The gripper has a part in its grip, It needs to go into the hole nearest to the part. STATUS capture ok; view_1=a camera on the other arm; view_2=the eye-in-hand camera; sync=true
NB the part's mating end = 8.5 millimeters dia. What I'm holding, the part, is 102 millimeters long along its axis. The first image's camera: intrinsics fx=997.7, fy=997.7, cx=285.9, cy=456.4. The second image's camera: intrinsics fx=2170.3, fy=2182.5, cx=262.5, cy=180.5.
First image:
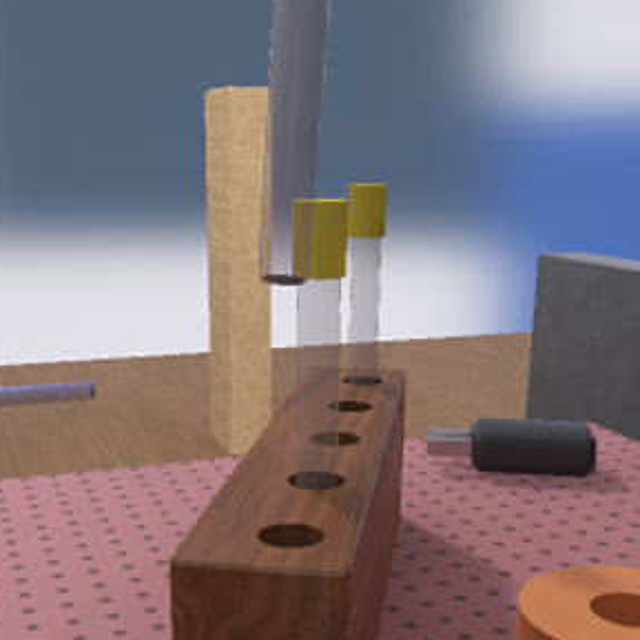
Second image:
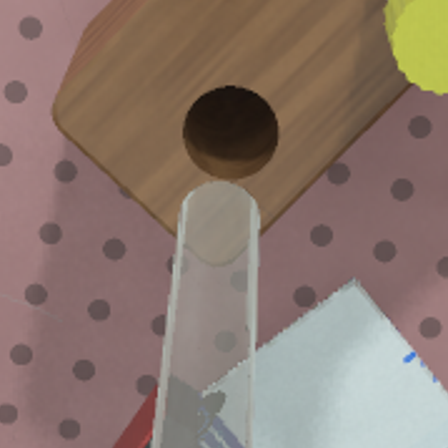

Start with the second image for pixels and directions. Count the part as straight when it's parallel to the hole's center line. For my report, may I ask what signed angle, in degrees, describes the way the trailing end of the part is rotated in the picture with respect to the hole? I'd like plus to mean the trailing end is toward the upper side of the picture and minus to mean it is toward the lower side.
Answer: -7°
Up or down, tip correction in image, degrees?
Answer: Down 7°
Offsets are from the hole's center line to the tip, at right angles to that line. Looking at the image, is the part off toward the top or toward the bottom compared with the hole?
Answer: It's off toward the top of the image.
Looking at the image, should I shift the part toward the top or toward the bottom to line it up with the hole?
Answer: Shift it toward the bottom of the image.
